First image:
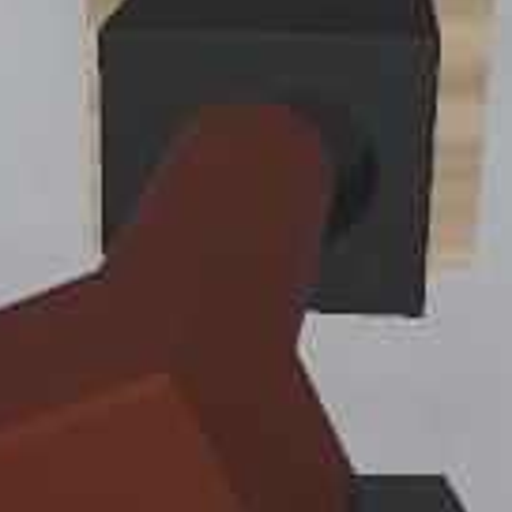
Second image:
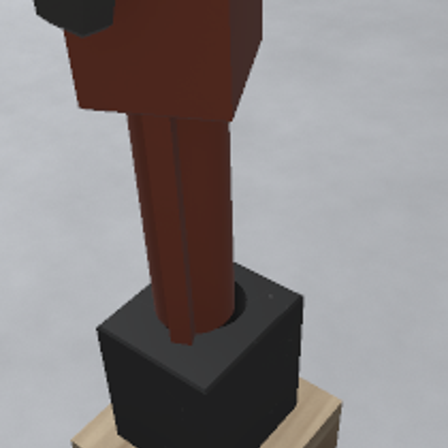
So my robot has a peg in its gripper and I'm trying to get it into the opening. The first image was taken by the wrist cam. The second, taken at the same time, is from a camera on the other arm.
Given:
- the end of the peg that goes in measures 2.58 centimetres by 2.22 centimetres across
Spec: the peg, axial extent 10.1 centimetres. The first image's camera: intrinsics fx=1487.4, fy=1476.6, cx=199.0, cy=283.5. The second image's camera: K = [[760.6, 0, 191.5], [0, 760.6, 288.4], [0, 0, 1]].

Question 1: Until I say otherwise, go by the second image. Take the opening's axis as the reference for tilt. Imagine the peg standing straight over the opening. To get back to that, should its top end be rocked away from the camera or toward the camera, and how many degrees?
Away from the camera, 3 degrees.
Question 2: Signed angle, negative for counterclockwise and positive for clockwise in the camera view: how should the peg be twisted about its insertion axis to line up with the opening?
26°
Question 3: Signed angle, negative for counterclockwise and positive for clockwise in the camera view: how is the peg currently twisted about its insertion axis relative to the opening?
-26°
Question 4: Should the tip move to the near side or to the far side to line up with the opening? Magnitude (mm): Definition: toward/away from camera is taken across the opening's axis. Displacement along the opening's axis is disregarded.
far side, 4 mm
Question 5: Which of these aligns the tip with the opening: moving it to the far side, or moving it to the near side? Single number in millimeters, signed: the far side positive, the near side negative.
4
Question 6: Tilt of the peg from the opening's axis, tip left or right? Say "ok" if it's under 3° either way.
ok
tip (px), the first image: [248, 181]
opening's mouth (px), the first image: [293, 172]
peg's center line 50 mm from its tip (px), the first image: [186, 335]
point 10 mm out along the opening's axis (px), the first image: [289, 194]
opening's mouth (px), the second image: [207, 300]
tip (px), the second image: [194, 303]
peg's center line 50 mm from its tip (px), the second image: [181, 155]
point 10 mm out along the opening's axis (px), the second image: [205, 274]
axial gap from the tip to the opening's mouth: 4 mm
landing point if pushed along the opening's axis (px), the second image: [195, 312]
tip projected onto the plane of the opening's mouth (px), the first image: [250, 173]
